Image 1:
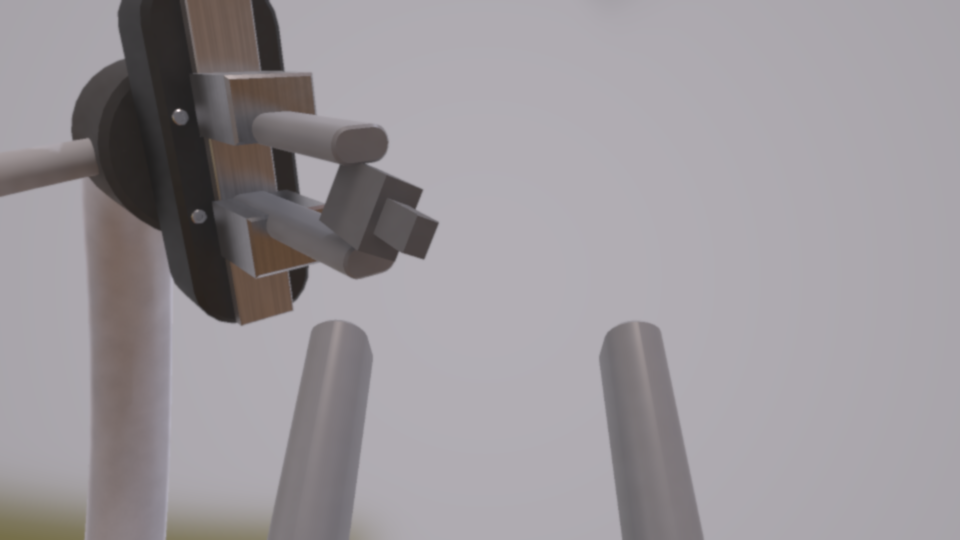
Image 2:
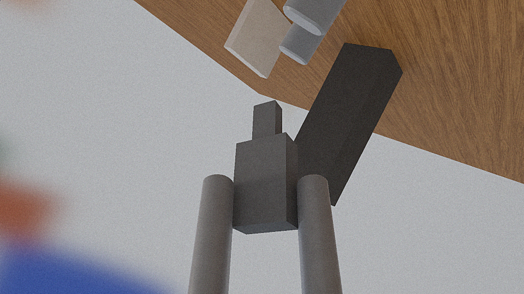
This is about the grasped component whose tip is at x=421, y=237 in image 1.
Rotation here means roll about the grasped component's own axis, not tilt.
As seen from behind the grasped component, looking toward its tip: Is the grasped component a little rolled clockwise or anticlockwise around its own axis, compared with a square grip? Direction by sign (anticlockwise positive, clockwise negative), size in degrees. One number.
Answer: 26.5

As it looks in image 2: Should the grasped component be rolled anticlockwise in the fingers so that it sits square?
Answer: no

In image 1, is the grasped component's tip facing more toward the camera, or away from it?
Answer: toward

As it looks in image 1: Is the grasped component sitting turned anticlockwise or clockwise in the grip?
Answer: clockwise

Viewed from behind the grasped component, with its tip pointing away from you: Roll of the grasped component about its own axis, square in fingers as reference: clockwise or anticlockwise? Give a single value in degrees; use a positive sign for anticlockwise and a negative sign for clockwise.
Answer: 26.5
